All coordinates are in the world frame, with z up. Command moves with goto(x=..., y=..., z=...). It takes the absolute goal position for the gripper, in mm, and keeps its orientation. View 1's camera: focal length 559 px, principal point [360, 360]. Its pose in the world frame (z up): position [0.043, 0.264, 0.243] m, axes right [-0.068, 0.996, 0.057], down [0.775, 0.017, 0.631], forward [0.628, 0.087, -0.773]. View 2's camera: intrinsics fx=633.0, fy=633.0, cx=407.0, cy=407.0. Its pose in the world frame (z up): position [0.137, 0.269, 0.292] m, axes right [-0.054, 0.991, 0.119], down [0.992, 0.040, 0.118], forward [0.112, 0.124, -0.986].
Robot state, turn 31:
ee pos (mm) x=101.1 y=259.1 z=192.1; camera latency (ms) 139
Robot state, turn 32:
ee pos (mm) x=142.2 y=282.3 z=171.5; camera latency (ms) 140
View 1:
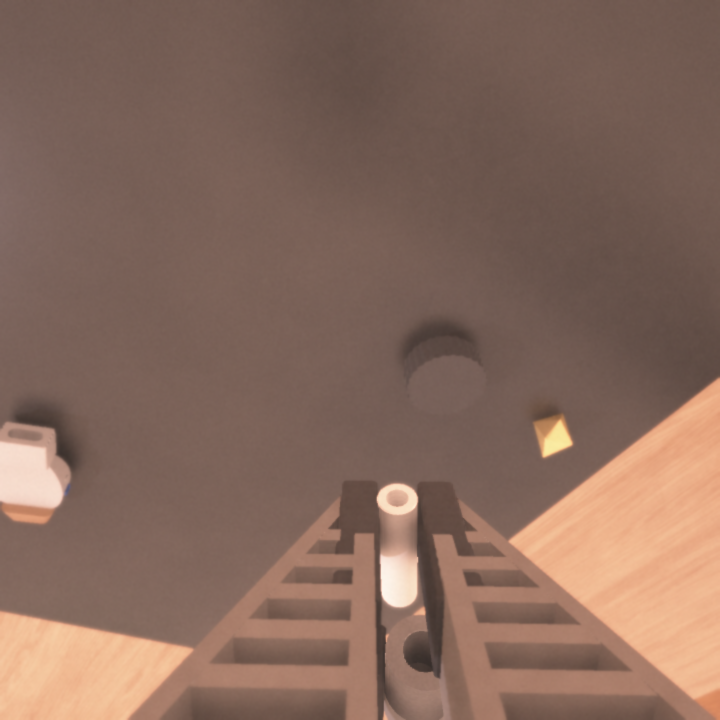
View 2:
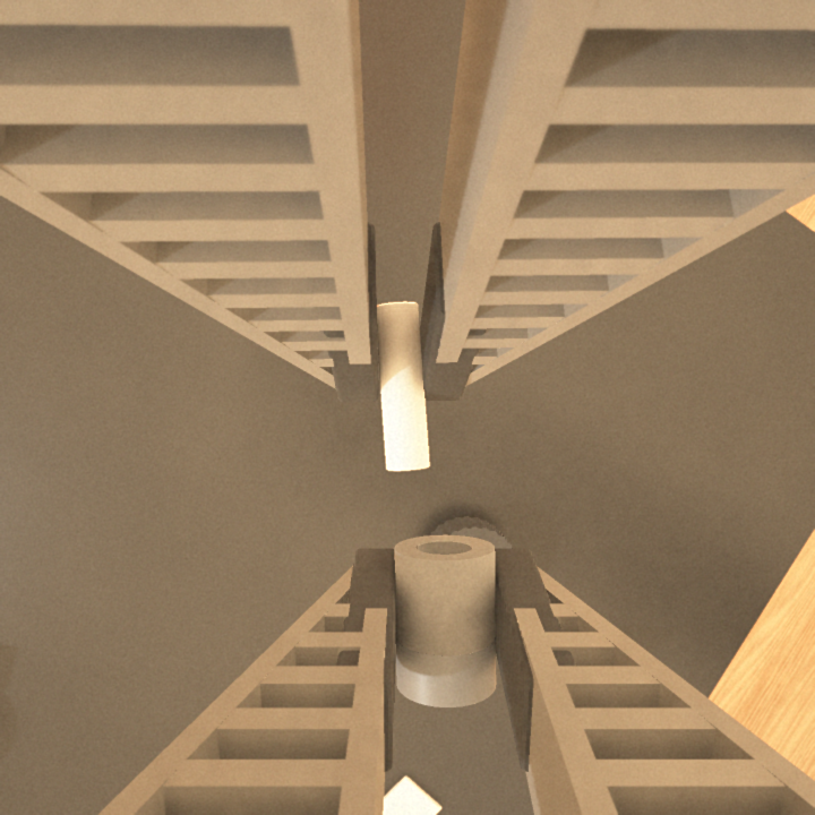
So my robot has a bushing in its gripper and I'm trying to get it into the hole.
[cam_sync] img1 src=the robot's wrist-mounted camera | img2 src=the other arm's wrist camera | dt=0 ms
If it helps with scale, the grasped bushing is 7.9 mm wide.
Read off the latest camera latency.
140 ms
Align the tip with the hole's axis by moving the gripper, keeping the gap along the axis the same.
goto(x=141.3, y=287.7, z=178.1)
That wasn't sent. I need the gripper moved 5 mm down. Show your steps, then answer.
Now at x=142.2 y=282.3 z=171.5
Move by x=0.0 y=0.0 z=-5.0
x: 142.2 + 0.0 = 142.2
y: 282.3 + 0.0 = 282.3
z: 171.5 - 5.0 = 166.5
Answer: goto(x=142.2, y=282.3, z=166.5)
